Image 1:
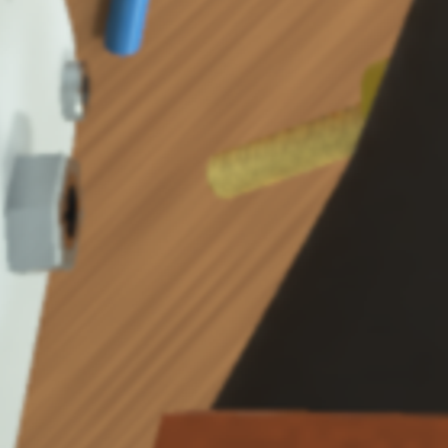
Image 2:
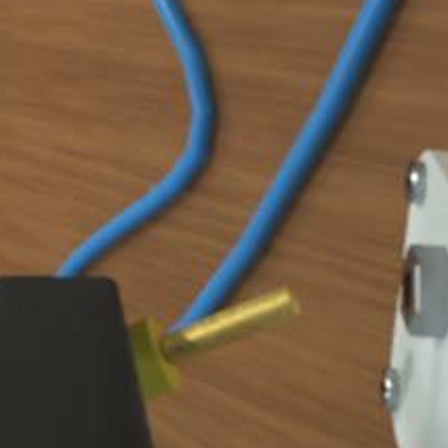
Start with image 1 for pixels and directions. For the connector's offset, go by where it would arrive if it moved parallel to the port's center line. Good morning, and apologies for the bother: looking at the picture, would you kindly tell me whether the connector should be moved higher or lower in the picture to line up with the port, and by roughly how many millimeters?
Lower, by 1.9 mm
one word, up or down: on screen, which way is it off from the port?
up
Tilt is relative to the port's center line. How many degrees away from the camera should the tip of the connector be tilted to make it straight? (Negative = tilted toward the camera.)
-24.8°
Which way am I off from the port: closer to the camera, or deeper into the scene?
Closer to the camera.
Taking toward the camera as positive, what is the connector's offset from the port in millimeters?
1.9 mm
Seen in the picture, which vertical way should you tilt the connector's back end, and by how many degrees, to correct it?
Down, 12.5°
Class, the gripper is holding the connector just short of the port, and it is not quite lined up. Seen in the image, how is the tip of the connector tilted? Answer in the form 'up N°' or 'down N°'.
down 12.5°
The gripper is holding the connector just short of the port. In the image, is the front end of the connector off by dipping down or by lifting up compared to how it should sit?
down
